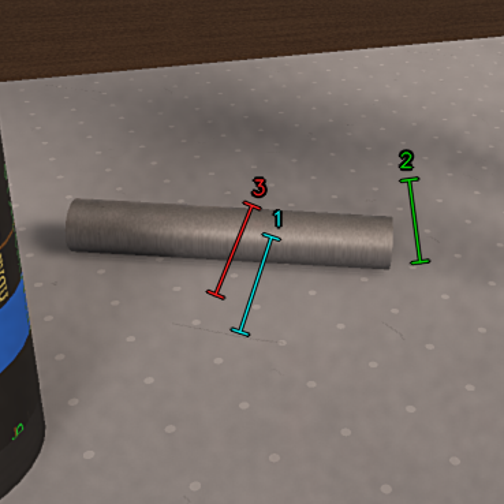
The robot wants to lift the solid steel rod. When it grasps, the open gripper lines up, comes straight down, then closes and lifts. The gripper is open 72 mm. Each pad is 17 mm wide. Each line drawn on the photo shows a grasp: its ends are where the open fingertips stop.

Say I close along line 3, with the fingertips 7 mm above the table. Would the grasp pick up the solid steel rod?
Yes.
